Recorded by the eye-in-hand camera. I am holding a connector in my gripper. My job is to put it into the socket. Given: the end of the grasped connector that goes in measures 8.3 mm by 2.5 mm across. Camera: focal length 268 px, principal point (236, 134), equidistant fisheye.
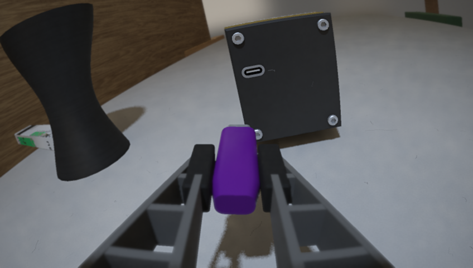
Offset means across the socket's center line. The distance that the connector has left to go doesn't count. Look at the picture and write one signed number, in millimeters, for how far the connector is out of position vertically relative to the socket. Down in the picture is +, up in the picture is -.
+12.5 mm

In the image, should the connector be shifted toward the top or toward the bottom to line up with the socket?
Toward the top

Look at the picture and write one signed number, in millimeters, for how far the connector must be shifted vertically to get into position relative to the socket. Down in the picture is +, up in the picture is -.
-12.5 mm

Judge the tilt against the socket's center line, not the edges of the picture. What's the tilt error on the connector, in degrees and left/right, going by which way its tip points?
2° right

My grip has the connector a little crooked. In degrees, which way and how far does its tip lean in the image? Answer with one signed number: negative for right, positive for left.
-2°

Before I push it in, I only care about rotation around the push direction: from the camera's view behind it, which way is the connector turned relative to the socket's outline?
Clockwise

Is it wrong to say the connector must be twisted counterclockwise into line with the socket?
No

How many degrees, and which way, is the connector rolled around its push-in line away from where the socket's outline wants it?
12° clockwise.

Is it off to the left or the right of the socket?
left

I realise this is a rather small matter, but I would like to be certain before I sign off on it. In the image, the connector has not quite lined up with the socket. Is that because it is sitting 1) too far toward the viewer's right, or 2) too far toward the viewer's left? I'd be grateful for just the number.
2

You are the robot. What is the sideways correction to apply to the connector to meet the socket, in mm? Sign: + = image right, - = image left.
+7.3 mm
